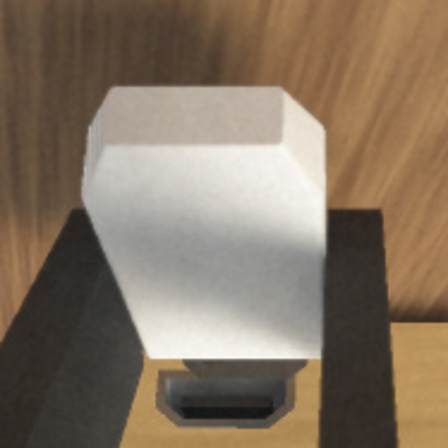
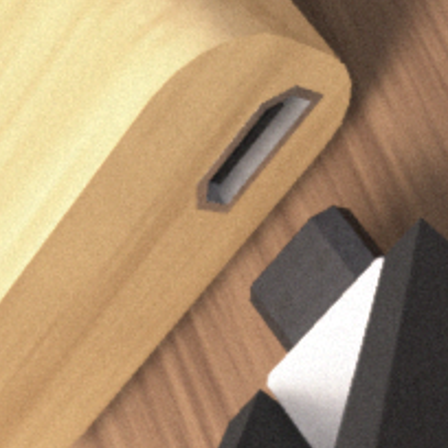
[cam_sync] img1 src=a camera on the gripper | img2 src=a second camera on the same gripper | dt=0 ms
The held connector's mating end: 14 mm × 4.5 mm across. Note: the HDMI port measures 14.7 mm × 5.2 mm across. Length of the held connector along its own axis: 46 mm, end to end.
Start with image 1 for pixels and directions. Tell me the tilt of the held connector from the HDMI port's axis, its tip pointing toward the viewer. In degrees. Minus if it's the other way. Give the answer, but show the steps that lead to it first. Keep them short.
If it were straight, the held connector would be seen about 25° from end-on
It's seen about 24° from end-on
Its tail end leans 25 - 24 = 1° toward the viewer, so its tip points away from the viewer
So: -1

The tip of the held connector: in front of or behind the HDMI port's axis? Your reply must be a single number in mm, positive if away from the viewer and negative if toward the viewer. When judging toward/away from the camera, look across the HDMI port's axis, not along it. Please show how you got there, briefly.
Image 1: tip at (245, 361), HDMI port at (225, 398)
Image 2: tip at (292, 253), HDMI port at (252, 150)
Let g be the gap along the axis, d the offset away from image 1's camera, and s the offset to the right in image 1
s ≈ 3.3 mm
In image 1 it looks 3.4 mm out along the axis: 0.4 g + 0.92 d - 0.03 s = 3.4
In image 2 it looks 10.2 mm out along the axis: 0.86 g + 0.4 d + 0.32 s = 10.2
Solving: g = 11.1 mm, d = -1.0 mm
So: -1.0

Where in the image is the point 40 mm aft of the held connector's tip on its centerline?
(204, 162)

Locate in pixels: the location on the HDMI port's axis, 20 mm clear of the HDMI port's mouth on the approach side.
(205, 326)

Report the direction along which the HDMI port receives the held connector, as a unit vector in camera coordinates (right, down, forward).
[0.03, 0.42, 0.91]

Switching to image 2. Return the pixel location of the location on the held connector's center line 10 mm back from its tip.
(347, 327)

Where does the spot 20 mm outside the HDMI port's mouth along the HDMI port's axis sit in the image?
(365, 294)

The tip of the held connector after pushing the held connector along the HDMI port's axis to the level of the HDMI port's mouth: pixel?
(231, 174)

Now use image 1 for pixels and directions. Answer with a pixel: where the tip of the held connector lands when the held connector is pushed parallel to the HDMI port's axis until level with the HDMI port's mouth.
(253, 399)

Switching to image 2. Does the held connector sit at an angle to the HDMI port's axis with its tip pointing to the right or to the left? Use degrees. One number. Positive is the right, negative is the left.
+1
